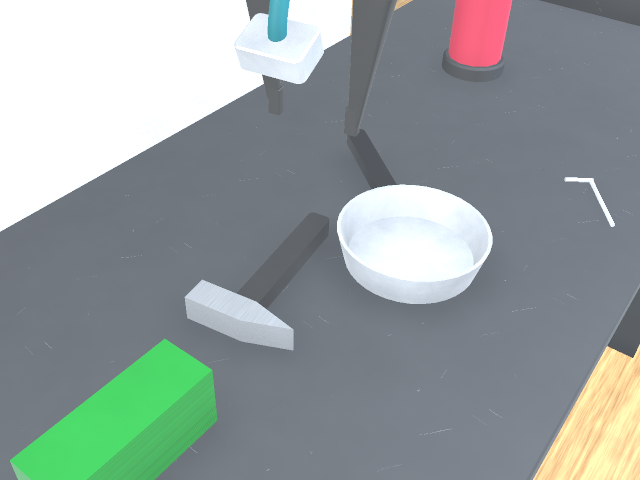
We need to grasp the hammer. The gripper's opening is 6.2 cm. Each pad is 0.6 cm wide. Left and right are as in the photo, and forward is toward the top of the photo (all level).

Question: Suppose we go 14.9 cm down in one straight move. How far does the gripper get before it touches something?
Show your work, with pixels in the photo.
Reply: Path of the gripper's tip: [313, 122] to [309, 253]
Height above the table: 15.0 cm to 0.0 cm
After 11.3 cm, a finger hits the pan at [341, 232].
Answer: About 11.3 cm
